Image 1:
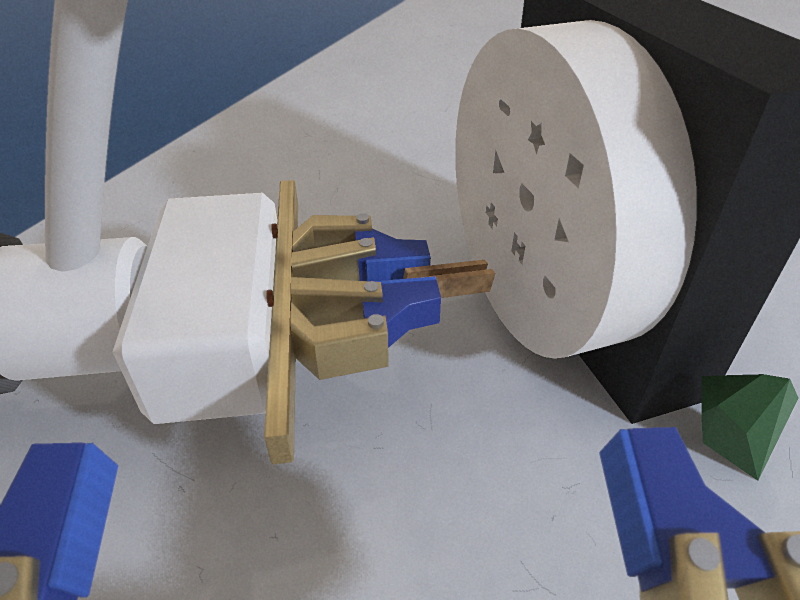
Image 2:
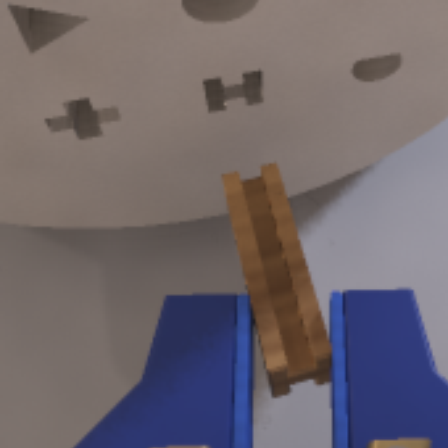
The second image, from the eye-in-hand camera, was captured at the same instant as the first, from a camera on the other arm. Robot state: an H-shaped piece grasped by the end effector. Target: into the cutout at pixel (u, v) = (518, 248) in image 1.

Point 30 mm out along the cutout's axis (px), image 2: (275, 286)
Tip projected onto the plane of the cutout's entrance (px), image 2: (239, 125)
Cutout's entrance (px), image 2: (234, 91)
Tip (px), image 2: (251, 183)
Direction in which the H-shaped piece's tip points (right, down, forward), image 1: [0.93, -0.12, 0.36]
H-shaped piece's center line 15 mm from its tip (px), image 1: (449, 280)
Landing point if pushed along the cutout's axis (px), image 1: (514, 269)
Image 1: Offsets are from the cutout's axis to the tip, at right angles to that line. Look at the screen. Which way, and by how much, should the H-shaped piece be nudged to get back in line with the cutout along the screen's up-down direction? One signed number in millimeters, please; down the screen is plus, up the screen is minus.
-7 mm
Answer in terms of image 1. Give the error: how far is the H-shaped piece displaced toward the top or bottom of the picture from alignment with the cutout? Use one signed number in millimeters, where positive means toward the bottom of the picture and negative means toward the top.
+7 mm
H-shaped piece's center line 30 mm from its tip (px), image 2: (301, 373)
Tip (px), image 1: (488, 275)
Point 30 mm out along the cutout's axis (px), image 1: (436, 266)
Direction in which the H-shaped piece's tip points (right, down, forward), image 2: [-0.28, -0.71, 0.64]
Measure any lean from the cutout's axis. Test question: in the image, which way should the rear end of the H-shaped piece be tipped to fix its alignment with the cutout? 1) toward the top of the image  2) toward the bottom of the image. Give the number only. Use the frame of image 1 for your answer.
2
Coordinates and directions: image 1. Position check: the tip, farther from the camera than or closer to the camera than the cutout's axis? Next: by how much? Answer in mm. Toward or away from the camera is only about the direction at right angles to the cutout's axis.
Farther, 6 mm
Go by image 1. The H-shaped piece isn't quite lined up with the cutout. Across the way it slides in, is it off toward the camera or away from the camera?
away
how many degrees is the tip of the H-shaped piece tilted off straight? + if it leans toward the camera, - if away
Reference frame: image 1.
-7°
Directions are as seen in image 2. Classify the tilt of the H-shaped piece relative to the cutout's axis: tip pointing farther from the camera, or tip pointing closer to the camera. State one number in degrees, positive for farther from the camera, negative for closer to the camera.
9
